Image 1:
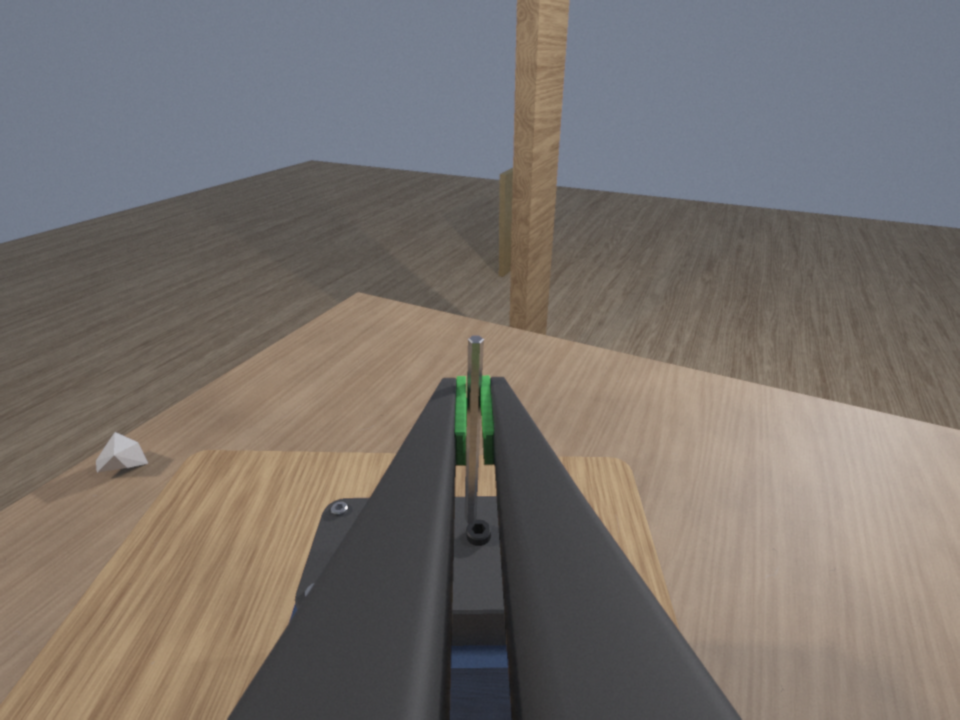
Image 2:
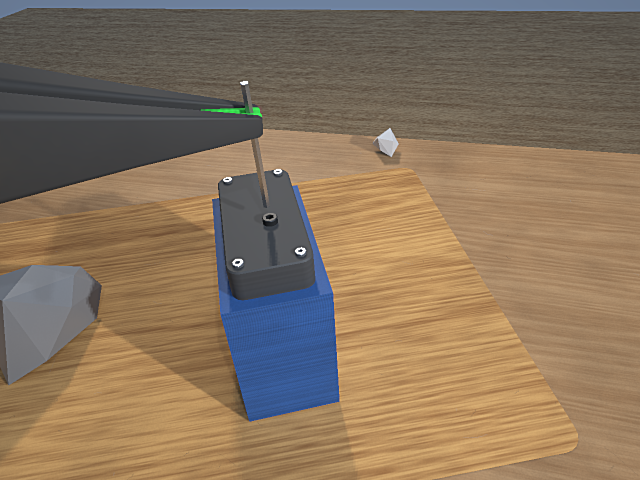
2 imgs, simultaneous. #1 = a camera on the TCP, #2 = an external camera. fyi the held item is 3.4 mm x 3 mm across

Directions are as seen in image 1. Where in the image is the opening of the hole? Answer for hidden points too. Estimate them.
(478, 528)
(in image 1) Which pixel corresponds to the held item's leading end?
(470, 519)
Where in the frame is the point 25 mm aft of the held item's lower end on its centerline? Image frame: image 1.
(472, 455)
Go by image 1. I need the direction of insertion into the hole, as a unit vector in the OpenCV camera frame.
[0.01, 0.84, 0.55]
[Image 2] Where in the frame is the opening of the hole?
(269, 216)
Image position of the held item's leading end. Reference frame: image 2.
(266, 206)
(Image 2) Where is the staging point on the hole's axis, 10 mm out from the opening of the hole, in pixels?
(267, 199)
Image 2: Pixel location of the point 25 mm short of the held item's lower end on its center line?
(258, 160)
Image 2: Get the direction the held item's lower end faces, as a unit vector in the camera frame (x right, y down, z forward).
[0.07, 0.75, 0.66]
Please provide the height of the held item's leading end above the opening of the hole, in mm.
5
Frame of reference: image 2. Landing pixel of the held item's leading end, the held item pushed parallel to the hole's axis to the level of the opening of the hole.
(268, 214)
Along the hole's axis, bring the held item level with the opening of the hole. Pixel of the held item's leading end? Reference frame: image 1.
(470, 530)
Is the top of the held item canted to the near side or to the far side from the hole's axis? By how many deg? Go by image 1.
1.5° to the near side
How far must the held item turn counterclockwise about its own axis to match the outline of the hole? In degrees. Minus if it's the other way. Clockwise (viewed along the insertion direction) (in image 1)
-1.1
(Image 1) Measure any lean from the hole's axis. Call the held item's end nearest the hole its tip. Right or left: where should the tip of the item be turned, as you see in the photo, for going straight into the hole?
right
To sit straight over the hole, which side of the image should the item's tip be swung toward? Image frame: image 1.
Right
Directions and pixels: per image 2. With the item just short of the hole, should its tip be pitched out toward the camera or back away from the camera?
Out toward the camera
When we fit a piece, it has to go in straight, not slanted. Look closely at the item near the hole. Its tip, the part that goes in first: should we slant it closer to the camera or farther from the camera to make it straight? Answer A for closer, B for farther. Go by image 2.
A
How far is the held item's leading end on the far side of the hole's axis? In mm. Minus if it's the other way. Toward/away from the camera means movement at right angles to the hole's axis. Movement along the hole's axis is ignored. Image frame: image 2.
2
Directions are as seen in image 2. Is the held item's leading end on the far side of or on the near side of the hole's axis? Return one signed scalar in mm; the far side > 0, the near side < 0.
2
